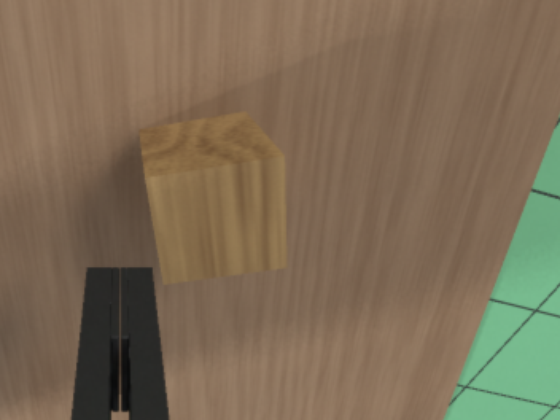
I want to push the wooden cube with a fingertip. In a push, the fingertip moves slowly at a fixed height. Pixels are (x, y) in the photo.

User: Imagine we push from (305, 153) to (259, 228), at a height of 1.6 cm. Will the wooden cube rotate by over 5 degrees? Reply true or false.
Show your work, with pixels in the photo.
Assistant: In the photo, it goes mostly down.
The center of mass is at (206, 193). Projected to the push's height, it's at (205, 189).
The push's line passes right of the center of mass.
Pushing down, right of the center of mass, turns it clockwise.
Answer: true
